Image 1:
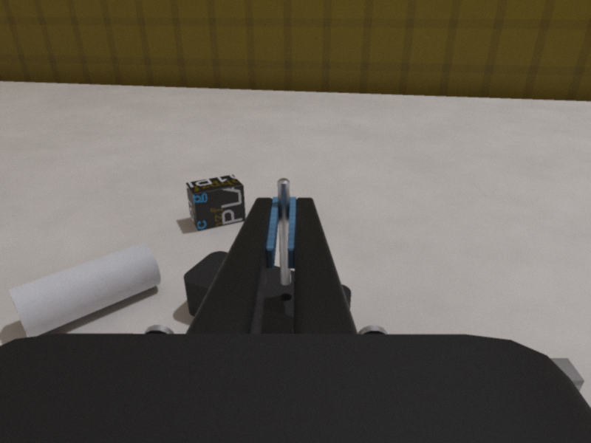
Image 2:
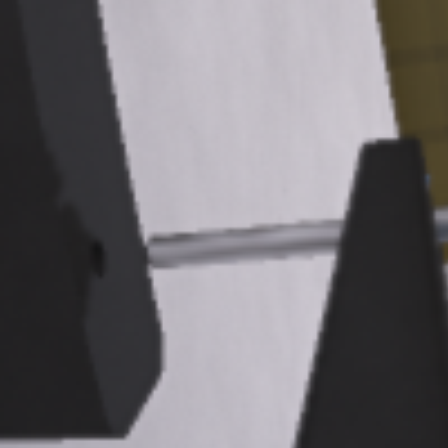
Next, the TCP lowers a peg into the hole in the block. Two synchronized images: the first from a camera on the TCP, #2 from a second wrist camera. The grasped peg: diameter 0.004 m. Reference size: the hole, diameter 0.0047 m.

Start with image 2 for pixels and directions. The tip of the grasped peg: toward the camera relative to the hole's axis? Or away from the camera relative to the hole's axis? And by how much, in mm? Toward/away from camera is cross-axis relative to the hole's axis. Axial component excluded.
Away, 0.2 mm
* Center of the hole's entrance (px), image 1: (285, 297)
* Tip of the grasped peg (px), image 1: (285, 283)
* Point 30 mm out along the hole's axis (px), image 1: (284, 229)
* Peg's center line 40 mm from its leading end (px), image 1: (283, 186)
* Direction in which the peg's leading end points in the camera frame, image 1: [0.01, 0.88, 0.47]
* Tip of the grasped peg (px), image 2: (148, 253)
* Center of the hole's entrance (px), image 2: (98, 258)
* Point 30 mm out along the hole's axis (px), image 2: (345, 237)
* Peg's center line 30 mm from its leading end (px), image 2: (399, 230)
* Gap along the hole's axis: 6.3 mm
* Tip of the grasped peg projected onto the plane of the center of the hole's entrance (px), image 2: (99, 256)
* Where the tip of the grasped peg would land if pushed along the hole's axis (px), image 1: (285, 296)
